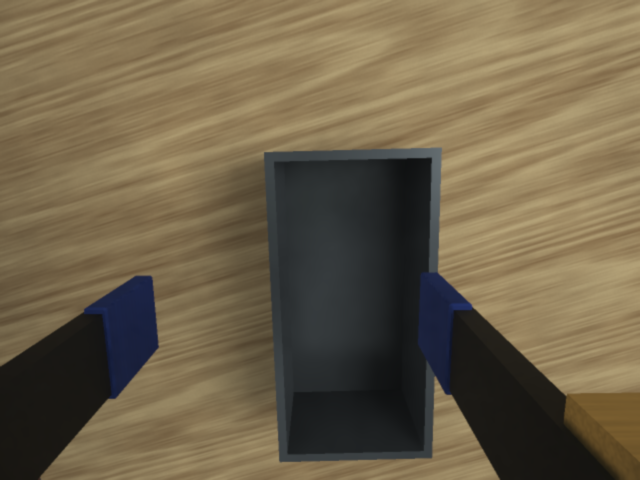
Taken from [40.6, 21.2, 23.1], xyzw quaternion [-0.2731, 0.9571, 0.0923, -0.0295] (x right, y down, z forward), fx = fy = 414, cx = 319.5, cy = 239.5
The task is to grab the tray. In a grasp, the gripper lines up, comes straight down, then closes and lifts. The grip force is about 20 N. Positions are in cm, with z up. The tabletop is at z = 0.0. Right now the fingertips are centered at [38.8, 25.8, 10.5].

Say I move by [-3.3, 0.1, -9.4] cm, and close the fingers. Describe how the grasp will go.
It's held firmly, and lifts cleanly.

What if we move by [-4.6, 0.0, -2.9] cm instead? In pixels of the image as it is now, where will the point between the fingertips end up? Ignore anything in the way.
[391, 342]

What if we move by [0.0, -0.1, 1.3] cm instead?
[285, 325]
